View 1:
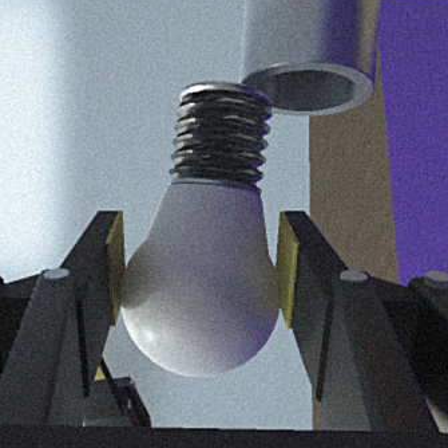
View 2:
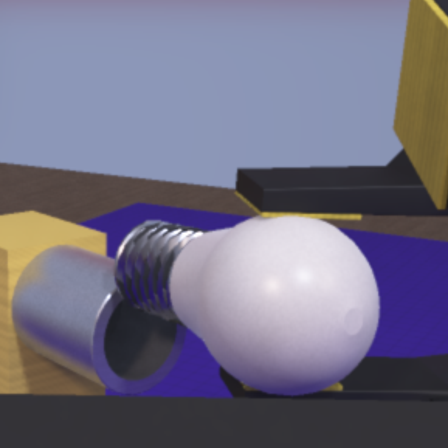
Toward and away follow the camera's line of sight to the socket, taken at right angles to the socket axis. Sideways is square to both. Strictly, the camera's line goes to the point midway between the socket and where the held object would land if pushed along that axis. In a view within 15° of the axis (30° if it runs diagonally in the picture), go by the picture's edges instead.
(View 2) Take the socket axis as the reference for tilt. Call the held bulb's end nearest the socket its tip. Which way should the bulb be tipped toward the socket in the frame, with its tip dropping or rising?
rising
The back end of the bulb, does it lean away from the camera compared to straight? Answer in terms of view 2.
No
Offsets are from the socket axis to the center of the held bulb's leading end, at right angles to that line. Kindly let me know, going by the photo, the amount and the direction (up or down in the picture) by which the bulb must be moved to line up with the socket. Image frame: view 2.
Down, 18.8 mm
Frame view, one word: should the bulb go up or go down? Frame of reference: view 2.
down
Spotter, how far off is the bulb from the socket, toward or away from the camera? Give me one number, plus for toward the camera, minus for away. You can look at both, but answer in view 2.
+8.6 mm
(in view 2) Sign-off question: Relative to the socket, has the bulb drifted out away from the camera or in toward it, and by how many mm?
In toward the camera, 8.6 mm
